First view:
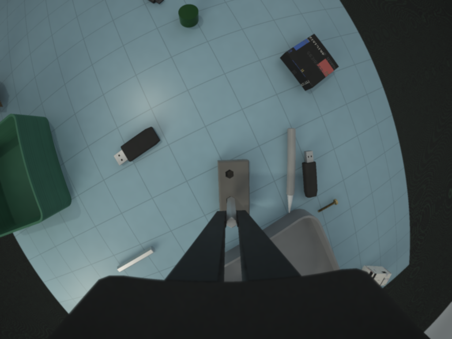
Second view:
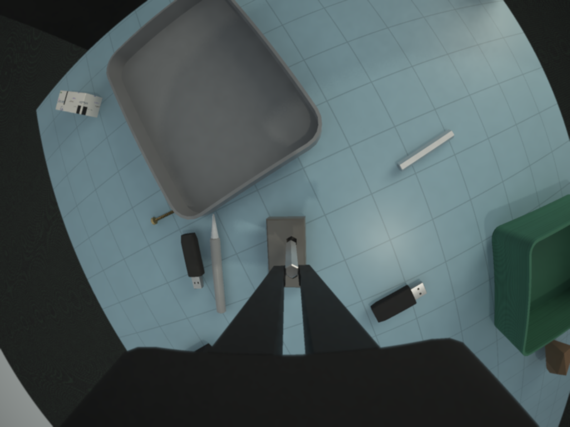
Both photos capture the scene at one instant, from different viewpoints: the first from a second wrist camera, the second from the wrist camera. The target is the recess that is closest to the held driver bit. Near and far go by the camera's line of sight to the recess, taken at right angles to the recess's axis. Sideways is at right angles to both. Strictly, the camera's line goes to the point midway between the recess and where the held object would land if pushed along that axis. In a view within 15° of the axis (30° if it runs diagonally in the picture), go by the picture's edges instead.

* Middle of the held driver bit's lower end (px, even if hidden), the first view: (230, 200)
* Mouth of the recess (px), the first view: (230, 200)
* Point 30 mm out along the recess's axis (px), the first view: (234, 210)
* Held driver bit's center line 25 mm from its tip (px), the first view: (231, 208)
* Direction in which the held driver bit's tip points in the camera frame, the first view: [0.04, -0.14, 0.99]
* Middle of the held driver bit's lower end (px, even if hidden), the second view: (291, 245)
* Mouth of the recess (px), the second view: (291, 241)
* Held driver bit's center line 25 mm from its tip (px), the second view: (291, 254)
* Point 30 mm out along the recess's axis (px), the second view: (286, 252)
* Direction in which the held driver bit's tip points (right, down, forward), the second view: [0.04, -0.14, 0.99]
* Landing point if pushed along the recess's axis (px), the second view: (291, 243)
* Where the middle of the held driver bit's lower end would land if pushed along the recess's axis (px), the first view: (230, 199)
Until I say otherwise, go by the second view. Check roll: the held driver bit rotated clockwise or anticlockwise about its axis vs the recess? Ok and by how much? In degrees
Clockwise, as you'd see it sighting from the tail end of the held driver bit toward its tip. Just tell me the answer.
0°
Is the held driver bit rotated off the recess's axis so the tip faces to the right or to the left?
Left
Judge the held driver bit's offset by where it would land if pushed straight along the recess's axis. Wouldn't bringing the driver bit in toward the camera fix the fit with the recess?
Yes
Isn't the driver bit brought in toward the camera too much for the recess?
No
